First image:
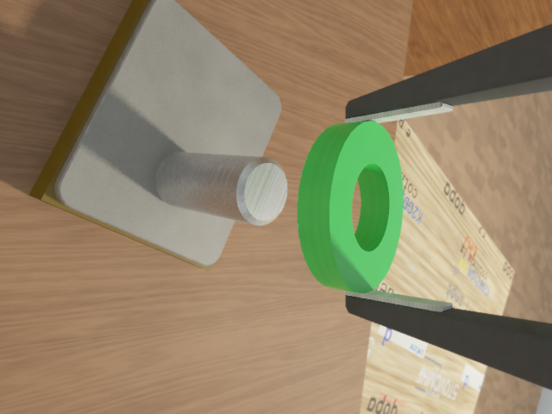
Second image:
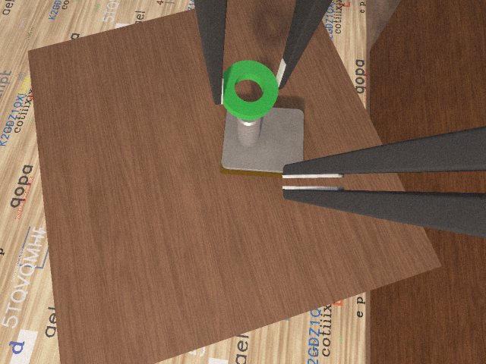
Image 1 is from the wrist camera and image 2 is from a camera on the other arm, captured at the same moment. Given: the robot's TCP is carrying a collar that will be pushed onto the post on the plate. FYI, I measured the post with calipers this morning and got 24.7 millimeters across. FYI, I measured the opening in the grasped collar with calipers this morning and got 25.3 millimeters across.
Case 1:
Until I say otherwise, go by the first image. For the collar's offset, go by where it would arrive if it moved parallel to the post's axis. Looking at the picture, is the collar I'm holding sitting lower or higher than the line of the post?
lower
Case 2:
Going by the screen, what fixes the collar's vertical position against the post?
Bring it higher
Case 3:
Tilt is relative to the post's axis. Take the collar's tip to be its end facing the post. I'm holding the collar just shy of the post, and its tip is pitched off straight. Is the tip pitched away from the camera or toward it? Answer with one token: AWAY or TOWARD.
TOWARD
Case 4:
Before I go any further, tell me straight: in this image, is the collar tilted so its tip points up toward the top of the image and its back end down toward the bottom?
No
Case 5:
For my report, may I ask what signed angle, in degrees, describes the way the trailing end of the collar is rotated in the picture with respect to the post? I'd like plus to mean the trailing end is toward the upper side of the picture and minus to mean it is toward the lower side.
+5°
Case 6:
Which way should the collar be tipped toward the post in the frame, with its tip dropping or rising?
rising
